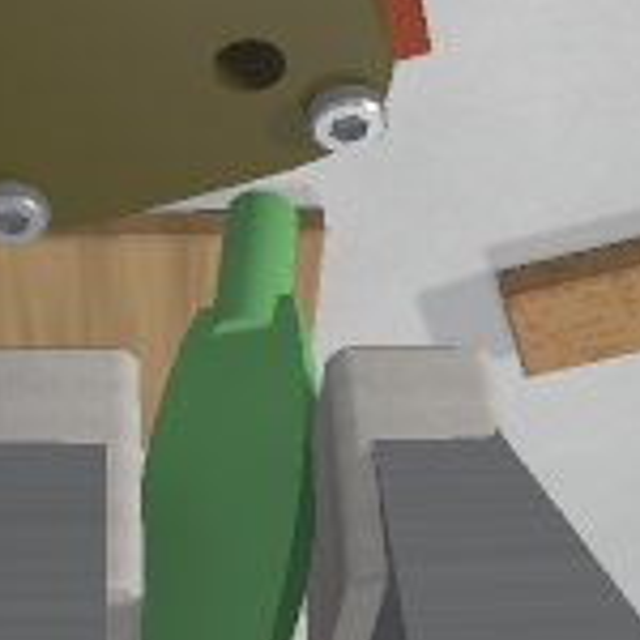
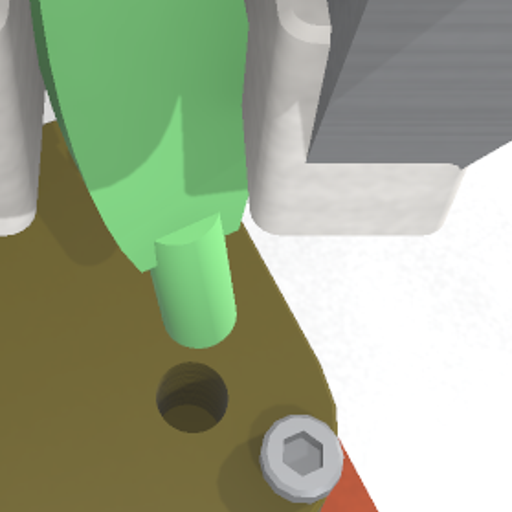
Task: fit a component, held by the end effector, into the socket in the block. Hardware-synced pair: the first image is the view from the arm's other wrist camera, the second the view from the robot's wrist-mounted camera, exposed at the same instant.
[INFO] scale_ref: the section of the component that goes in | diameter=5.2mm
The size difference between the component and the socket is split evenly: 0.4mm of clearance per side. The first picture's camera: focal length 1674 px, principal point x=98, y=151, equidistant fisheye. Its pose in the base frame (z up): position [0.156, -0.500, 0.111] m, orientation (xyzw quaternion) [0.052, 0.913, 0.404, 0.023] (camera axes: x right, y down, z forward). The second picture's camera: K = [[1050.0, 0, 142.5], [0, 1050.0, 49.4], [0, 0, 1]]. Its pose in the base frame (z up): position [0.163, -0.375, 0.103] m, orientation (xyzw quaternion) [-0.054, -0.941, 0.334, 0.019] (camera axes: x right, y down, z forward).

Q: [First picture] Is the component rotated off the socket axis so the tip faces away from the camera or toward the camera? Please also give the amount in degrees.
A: 7° away

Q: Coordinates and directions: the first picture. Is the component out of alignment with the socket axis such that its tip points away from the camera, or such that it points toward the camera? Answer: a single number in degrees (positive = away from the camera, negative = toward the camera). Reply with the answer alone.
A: 7

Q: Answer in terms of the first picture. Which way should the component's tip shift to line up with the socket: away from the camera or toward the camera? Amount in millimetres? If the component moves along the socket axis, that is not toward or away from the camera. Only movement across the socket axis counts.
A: 0.0 mm

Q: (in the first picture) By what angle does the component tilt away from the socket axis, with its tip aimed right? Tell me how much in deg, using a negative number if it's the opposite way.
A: 8

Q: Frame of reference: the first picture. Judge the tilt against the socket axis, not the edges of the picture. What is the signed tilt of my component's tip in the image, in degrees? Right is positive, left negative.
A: 8°
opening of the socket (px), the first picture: x=249, y=66
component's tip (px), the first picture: x=261, y=214
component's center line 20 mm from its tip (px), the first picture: x=237, y=428
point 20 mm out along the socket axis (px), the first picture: x=265, y=266
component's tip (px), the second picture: x=199, y=316
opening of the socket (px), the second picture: x=192, y=396
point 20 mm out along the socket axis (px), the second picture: x=202, y=284
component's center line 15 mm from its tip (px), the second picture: x=172, y=187
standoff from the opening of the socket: 15.2 mm
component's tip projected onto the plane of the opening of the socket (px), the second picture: x=192, y=397
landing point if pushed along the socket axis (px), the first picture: x=249, y=66
